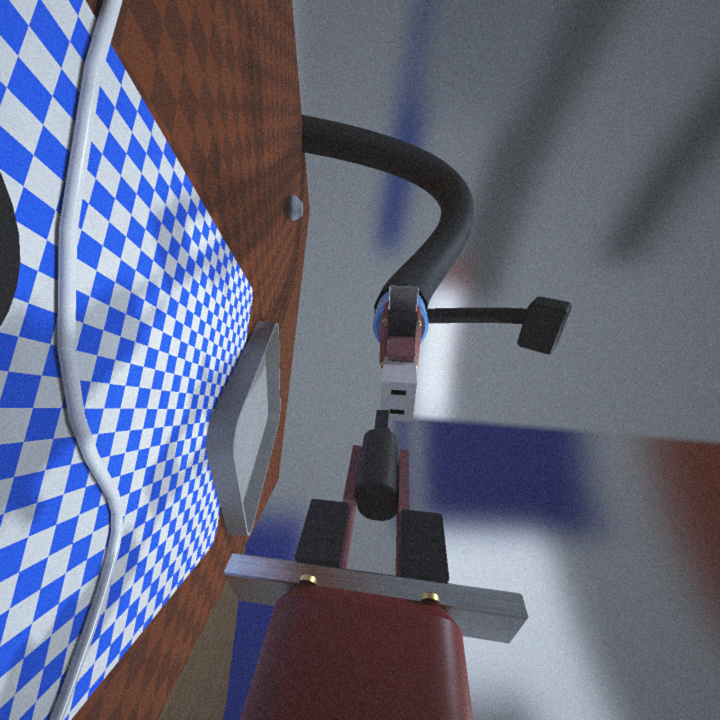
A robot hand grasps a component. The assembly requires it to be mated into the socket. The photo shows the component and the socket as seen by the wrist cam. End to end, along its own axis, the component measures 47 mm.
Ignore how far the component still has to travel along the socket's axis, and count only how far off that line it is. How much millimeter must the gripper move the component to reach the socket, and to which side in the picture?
6.6 mm to the right
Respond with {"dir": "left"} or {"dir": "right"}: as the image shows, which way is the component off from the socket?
{"dir": "left"}
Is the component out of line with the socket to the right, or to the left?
left
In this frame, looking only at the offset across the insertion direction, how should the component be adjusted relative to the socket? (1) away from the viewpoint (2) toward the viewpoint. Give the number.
2
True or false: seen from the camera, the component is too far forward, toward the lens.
False
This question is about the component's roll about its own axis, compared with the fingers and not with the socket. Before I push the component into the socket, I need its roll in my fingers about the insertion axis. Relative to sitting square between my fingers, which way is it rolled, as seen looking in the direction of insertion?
Counterclockwise
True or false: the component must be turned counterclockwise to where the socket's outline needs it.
False
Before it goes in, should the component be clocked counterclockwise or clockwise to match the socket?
clockwise
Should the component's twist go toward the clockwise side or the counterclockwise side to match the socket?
clockwise
